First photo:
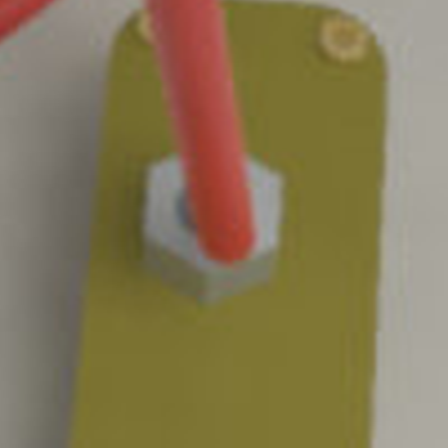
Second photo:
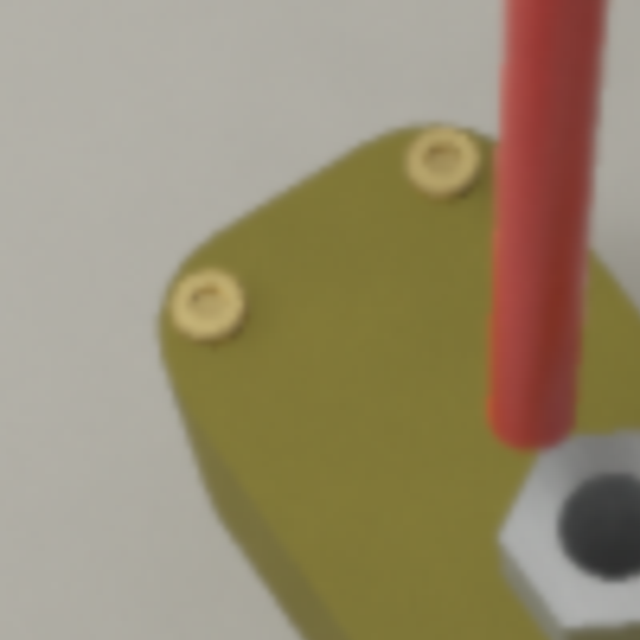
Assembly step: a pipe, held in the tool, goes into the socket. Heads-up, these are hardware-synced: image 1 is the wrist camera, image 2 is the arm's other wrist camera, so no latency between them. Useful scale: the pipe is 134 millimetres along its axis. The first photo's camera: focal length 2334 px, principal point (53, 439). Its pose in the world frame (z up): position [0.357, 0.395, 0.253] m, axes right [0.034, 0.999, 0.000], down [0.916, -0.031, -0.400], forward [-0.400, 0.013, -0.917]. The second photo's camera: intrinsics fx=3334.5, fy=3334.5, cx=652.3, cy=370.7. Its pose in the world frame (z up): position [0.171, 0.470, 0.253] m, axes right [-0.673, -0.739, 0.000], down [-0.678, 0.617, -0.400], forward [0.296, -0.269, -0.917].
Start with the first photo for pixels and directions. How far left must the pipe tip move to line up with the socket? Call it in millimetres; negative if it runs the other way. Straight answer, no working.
2
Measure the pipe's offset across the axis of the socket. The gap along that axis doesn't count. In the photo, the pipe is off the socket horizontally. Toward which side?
The right side
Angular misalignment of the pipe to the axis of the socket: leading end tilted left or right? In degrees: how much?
right, 8°
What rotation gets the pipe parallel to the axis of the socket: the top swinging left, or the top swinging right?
right
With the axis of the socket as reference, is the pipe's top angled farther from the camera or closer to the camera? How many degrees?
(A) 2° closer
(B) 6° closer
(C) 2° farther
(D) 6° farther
B
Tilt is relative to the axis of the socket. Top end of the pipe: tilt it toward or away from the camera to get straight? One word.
away
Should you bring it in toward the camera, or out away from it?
Out away from it
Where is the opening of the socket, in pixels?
(213, 205)
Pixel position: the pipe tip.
(227, 236)
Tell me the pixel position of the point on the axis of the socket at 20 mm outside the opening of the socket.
(225, 106)
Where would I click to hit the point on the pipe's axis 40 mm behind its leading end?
(191, 50)
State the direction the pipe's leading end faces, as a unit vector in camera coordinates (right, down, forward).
[0.15, 0.32, 0.93]
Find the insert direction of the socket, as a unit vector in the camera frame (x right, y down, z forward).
[0.00, 0.40, 0.92]
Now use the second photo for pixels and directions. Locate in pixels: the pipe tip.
(532, 414)
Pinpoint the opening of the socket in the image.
(615, 527)
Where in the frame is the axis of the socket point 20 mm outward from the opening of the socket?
(611, 416)
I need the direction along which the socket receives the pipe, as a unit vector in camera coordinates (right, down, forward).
[0.00, 0.40, 0.92]
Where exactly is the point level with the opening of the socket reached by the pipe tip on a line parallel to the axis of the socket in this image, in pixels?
(535, 455)
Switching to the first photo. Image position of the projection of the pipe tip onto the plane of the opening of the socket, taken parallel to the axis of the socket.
(222, 270)
